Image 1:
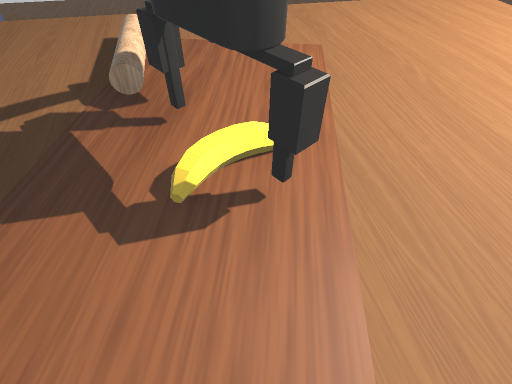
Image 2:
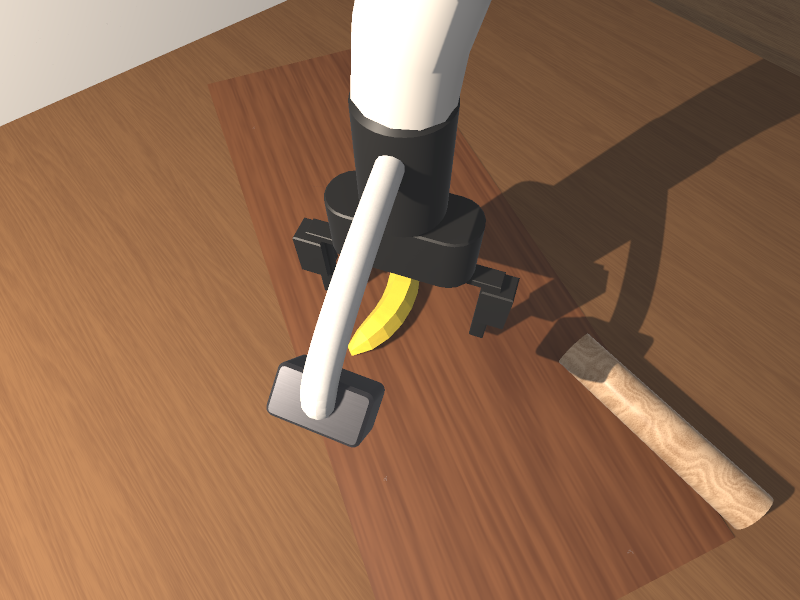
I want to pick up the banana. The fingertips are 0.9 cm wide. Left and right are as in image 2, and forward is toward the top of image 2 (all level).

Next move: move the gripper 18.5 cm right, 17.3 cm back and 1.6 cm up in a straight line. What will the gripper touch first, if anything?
The banana
